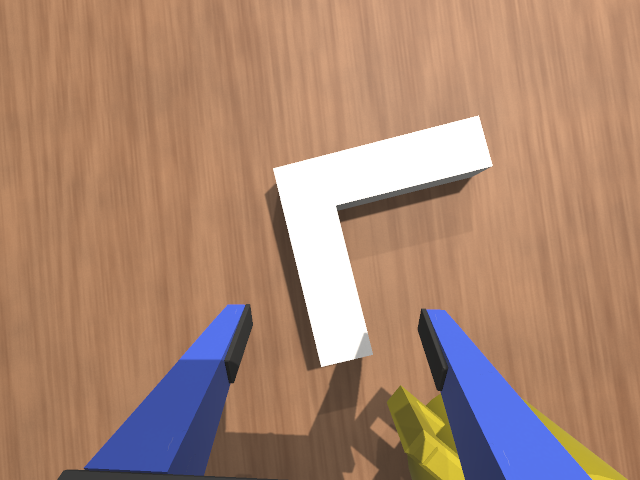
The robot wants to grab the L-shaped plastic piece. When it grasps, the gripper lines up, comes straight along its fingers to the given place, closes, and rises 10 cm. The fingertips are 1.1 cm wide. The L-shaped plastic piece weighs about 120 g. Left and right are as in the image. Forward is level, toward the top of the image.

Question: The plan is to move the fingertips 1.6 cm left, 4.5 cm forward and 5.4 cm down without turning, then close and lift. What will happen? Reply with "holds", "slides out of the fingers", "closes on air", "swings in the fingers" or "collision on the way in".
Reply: holds

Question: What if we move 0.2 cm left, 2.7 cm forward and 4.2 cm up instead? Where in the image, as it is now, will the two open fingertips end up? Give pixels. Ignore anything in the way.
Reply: (204, 244) and (452, 249)

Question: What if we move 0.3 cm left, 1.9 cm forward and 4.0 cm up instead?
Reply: (206, 275) and (449, 281)

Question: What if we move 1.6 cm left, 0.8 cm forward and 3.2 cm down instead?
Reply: (236, 284) and (368, 287)
